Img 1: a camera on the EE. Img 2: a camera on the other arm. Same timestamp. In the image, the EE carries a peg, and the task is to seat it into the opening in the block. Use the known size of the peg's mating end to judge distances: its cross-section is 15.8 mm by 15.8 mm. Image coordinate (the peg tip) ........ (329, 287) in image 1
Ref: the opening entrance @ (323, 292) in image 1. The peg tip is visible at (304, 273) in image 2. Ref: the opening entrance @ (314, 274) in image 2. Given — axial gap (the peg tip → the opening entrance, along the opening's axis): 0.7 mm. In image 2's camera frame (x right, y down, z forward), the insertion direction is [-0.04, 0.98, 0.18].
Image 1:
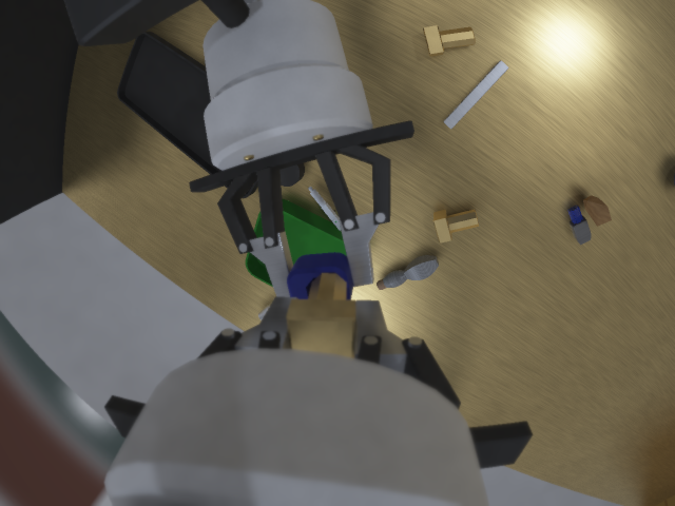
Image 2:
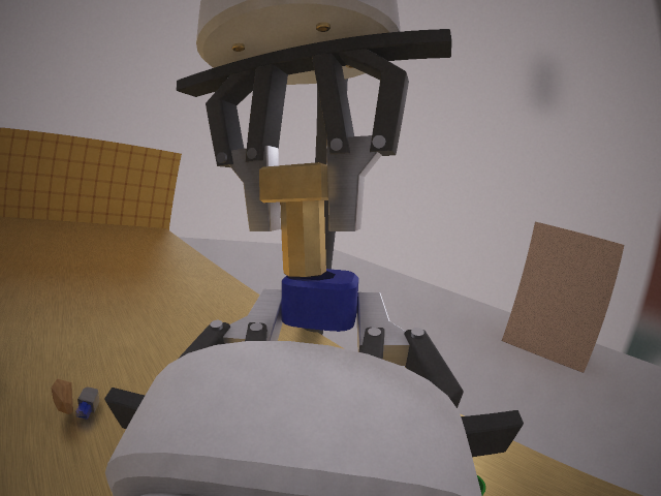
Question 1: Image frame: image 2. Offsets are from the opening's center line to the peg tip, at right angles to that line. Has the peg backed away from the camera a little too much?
No

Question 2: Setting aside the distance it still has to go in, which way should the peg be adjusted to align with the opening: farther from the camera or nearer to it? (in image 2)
Farther

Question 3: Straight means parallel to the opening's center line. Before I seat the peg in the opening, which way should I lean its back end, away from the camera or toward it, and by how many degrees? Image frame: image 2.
Toward the camera, by 2 degrees.

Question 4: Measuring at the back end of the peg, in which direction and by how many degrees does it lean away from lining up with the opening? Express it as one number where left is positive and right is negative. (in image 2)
+4°

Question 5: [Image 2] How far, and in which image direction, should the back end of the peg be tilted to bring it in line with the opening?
4° to the right

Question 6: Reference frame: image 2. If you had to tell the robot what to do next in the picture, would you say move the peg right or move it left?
I'd say move it right.

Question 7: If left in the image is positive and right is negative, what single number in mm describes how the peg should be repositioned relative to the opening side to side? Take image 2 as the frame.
-3.9 mm
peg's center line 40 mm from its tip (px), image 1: (321, 342)
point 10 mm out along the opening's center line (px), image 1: (319, 303)
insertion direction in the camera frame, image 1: [0.13, -0.39, 0.91]
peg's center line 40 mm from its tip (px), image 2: (301, 171)
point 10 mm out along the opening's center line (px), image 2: (315, 250)
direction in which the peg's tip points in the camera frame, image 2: [0.03, 0.99, 0.14]
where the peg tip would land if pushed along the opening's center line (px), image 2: (304, 275)
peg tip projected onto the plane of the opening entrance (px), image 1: (329, 286)

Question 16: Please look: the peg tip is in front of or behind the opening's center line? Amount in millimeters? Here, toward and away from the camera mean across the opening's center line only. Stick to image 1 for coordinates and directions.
in front, 3.8 mm

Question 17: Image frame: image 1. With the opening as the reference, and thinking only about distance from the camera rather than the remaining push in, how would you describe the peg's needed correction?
Further from the camera
